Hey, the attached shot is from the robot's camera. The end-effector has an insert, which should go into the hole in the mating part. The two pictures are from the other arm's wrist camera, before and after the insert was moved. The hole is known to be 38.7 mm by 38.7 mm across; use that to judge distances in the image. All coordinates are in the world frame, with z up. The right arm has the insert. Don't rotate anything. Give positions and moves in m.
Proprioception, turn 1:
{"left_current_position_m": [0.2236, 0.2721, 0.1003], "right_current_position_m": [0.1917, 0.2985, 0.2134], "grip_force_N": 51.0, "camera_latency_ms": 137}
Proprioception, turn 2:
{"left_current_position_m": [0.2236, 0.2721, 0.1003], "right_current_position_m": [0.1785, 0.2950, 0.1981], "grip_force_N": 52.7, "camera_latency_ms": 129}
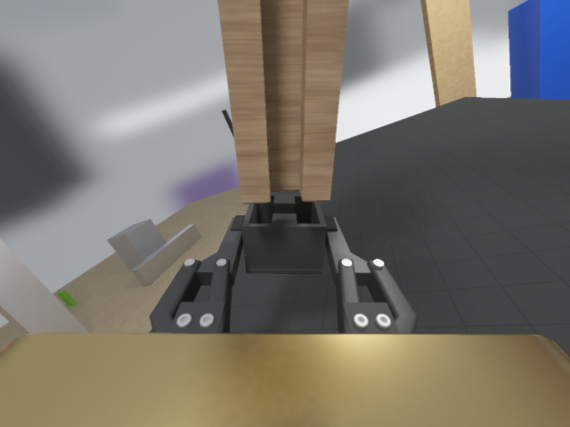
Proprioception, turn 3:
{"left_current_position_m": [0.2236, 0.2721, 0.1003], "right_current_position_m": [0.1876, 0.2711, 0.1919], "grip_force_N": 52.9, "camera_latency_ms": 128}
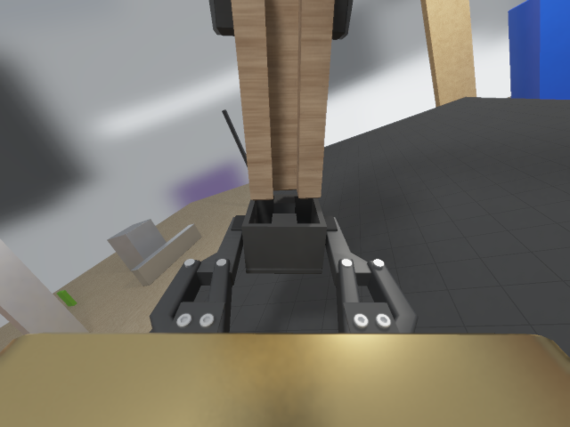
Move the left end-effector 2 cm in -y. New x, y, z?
[0.2236, 0.2521, 0.1003]
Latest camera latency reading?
128 ms
